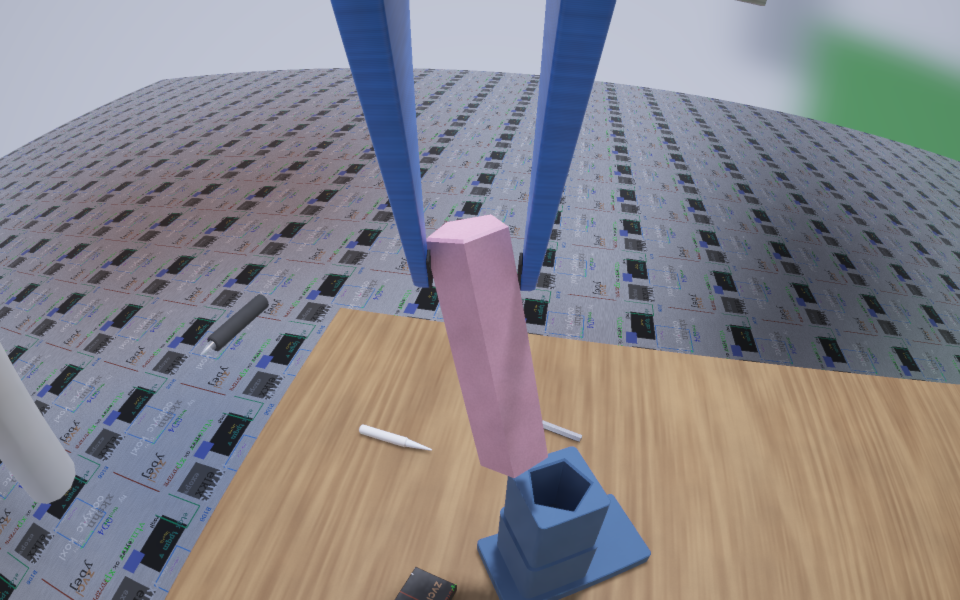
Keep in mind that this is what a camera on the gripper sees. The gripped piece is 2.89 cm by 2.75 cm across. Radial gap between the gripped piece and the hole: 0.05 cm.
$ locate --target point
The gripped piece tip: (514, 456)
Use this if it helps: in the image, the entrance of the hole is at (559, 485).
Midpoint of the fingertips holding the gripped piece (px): (474, 284)
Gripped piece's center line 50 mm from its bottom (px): (494, 357)
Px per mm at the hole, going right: 2.1
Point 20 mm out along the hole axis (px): (564, 459)
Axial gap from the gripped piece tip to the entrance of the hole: 26.5 mm
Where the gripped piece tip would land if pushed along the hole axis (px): (510, 490)

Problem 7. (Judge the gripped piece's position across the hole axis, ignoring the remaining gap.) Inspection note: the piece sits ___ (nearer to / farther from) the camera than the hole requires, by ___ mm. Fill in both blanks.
Nearer to, 7.5 mm

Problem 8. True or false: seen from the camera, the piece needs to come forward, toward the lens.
False

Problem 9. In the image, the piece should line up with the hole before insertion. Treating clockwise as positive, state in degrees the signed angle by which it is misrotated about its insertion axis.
+22.7°

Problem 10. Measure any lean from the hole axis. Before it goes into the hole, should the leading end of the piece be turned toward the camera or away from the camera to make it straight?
away

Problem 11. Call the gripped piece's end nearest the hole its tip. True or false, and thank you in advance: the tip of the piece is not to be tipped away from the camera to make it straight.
False
